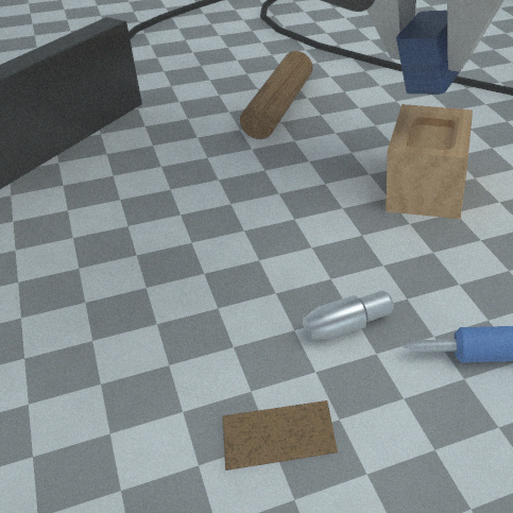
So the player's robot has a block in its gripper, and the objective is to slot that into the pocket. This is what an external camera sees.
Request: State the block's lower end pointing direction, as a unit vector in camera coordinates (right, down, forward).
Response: [0.19, 0.79, 0.58]
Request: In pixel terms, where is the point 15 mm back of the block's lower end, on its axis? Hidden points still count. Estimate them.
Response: (430, 48)
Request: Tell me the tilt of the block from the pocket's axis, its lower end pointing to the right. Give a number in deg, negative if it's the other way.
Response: 12
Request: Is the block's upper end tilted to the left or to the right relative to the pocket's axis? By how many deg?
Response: 12° left
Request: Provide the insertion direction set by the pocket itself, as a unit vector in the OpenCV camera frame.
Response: [-0.01, 0.81, 0.59]
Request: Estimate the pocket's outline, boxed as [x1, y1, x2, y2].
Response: [405, 113, 455, 148]
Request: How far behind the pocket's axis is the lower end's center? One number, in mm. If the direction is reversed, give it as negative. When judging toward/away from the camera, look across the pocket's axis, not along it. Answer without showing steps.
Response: 0.6
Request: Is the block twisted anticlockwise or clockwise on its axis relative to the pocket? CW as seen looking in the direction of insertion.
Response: Clockwise
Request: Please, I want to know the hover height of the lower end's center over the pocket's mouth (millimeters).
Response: 26.7
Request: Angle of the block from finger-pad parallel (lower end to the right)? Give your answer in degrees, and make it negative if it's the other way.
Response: 12
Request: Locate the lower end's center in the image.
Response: (435, 78)
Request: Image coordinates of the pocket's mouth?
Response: (431, 130)
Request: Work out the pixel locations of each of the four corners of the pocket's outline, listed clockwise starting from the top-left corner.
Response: (414, 113), (455, 116), (450, 148), (405, 144)
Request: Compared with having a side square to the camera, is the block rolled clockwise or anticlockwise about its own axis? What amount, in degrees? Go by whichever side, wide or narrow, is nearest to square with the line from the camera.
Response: 24° clockwise
